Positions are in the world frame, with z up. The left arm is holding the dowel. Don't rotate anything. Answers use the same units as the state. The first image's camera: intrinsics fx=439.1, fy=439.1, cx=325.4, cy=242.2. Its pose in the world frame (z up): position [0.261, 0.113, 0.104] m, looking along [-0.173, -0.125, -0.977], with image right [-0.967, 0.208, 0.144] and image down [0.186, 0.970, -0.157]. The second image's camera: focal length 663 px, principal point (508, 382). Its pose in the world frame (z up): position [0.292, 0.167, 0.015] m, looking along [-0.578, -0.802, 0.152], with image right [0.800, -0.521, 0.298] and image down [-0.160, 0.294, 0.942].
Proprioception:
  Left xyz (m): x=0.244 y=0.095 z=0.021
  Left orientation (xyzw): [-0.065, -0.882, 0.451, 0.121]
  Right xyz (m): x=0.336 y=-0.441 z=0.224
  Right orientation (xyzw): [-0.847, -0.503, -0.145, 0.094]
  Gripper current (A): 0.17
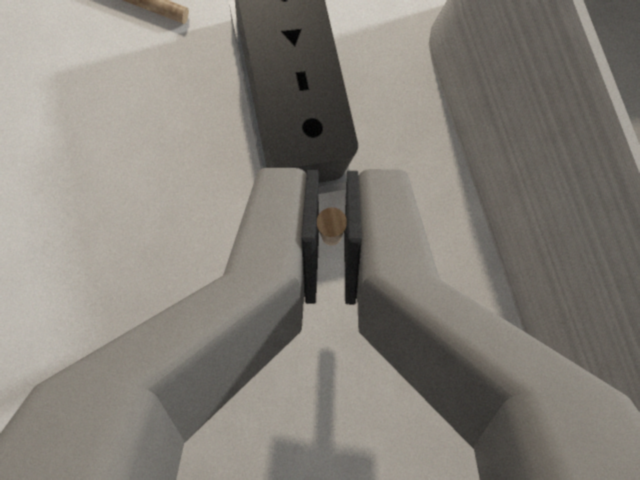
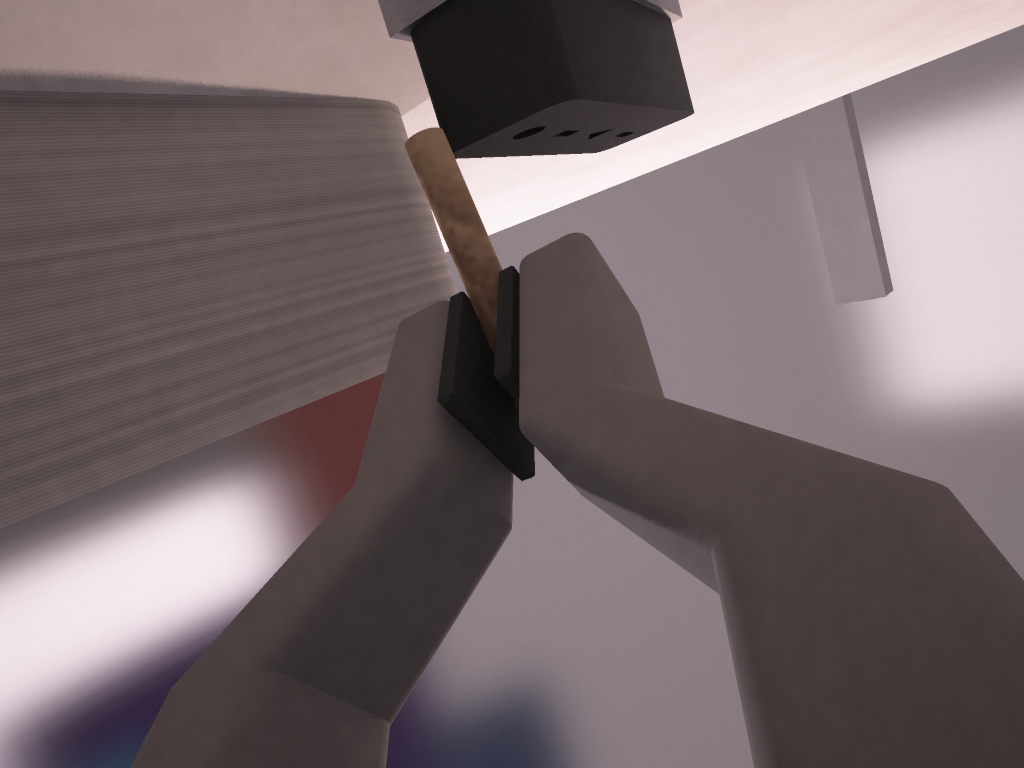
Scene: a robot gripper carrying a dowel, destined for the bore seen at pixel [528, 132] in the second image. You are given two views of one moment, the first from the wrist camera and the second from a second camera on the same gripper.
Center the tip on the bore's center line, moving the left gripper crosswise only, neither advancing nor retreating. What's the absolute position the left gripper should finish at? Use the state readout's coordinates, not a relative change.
x=0.243 y=0.065 z=0.021
